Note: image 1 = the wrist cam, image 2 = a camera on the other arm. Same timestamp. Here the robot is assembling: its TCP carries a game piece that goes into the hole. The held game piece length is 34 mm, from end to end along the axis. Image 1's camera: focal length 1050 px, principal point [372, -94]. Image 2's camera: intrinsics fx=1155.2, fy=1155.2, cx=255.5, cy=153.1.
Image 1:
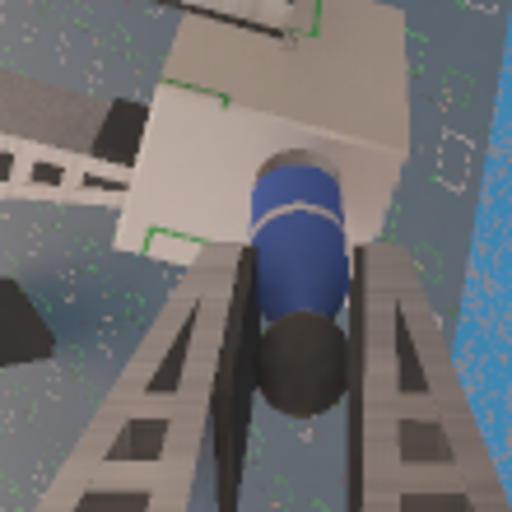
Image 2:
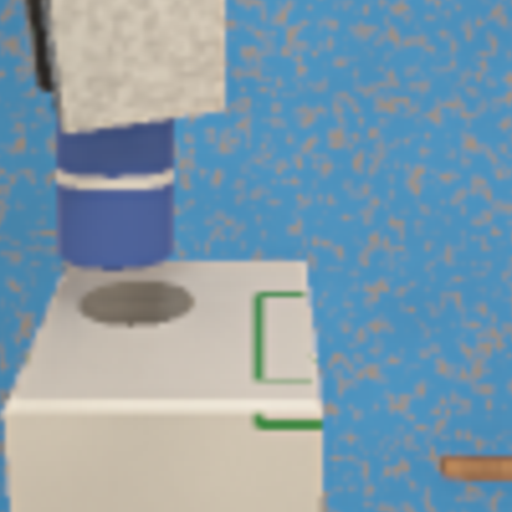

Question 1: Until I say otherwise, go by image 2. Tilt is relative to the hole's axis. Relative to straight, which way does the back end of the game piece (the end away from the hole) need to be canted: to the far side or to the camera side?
Camera side
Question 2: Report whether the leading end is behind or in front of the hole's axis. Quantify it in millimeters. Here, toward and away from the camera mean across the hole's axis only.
in front, 0.3 mm
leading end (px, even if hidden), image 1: [296, 198]
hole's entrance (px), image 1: [298, 186]
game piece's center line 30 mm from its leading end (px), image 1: [304, 376]
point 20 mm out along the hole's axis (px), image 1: [287, 284]
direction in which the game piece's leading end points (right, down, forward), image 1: [-0.10, -0.40, 0.91]
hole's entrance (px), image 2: [136, 302]
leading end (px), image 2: [115, 256]
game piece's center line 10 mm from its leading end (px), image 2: [115, 165]
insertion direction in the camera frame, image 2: [0.00, 0.96, 0.27]
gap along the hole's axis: 5.6 mm
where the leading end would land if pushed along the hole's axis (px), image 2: [117, 304]
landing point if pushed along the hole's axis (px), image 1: [299, 174]
